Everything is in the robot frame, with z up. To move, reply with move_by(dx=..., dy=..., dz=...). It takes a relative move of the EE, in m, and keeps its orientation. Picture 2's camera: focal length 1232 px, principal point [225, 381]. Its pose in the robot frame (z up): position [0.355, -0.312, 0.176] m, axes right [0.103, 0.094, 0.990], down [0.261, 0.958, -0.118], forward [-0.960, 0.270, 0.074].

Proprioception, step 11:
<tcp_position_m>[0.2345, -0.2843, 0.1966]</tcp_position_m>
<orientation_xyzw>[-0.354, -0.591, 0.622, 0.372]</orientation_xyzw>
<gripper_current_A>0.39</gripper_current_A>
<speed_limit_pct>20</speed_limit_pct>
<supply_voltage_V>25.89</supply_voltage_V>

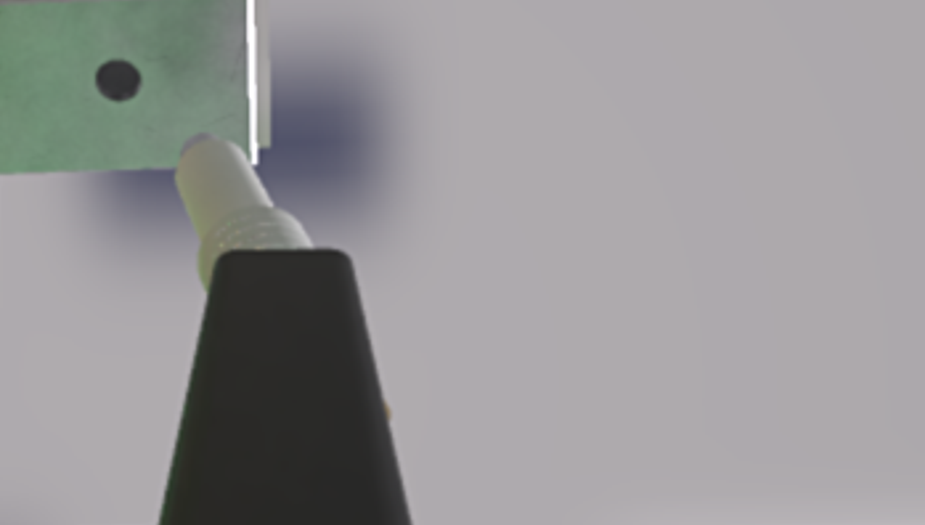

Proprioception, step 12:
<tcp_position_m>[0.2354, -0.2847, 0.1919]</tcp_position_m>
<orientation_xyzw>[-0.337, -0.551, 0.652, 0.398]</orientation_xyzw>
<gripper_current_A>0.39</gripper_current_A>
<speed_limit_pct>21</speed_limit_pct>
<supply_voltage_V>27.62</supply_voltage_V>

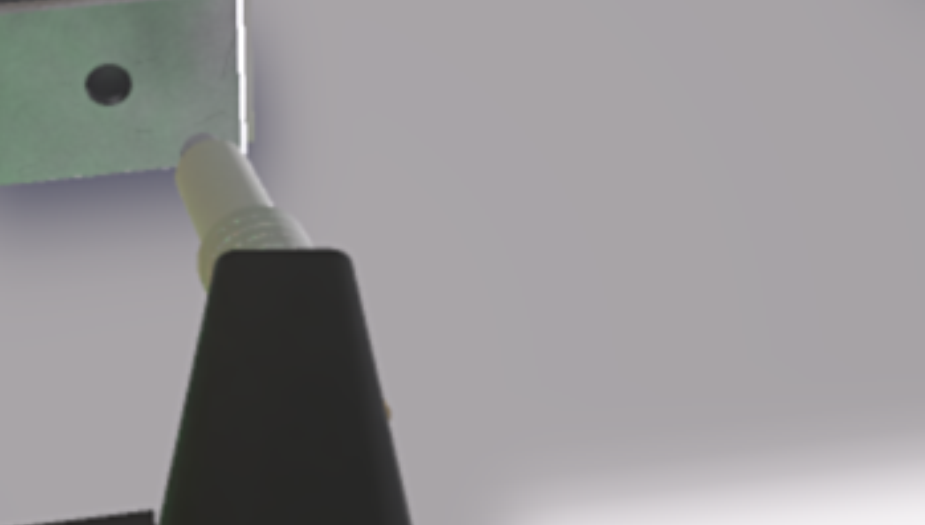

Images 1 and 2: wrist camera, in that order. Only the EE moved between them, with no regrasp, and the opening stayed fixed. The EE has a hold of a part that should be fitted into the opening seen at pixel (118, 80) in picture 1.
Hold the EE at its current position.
move_by(dx=0.0000, dy=0.0000, dz=0.0000)
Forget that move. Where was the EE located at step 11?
[0.2345, -0.2843, 0.1966]
